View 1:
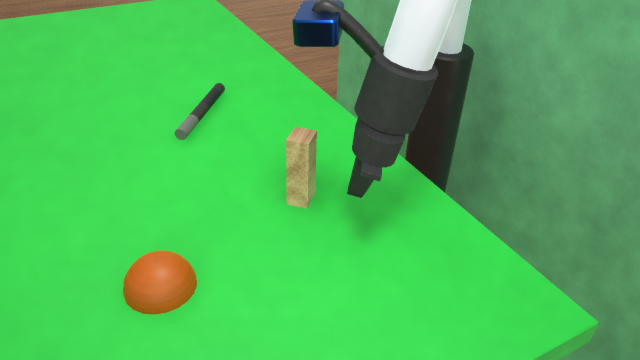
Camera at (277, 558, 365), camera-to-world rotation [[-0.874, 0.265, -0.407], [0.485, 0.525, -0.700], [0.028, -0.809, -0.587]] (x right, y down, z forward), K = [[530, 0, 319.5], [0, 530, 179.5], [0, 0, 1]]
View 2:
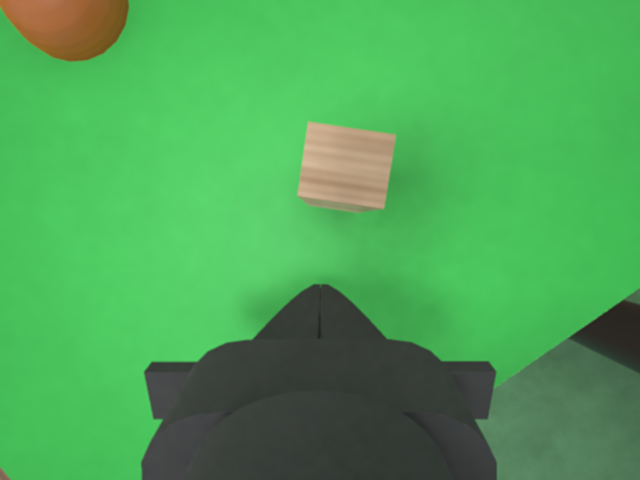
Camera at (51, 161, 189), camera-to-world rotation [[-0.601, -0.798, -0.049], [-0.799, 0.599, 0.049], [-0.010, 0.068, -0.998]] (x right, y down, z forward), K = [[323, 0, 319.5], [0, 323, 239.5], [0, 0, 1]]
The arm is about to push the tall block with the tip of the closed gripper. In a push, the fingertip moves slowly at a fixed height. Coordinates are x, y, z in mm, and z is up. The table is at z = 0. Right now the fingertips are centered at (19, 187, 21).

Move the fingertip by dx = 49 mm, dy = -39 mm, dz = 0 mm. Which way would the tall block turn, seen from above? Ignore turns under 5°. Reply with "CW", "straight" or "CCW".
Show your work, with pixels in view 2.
The push goes from (320, 297) to (324, 177).
In view 2, it goes mostly up.
The center of mass is at (339, 180). Projected to the push's height, it's at (337, 185).
The push's line passes left of the center of mass.
Pushing up, left of the center of mass, turns it clockwise.
Answer: CW

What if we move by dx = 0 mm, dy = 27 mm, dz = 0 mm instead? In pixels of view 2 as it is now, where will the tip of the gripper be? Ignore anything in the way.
(279, 327)

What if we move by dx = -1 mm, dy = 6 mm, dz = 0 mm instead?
(312, 304)

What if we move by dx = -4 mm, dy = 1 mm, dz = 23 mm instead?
(324, 317)

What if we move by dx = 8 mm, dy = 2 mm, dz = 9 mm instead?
(307, 290)
